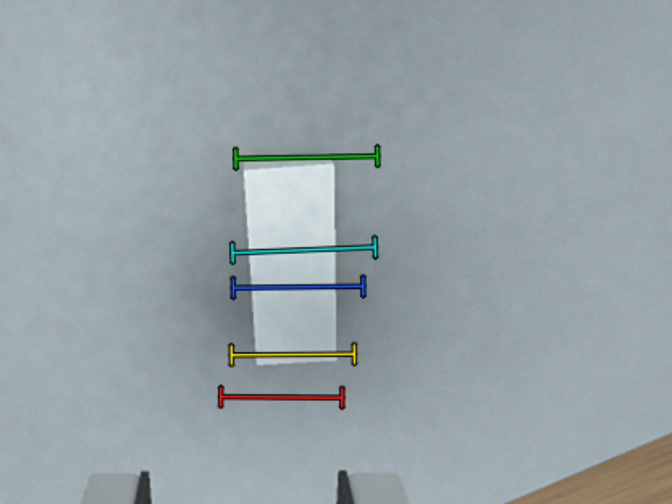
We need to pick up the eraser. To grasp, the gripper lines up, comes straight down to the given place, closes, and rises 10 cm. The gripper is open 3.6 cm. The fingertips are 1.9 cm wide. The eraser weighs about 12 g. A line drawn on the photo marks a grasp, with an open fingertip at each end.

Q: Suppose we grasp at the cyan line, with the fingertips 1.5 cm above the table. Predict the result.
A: The fingers miss it, and close on air.
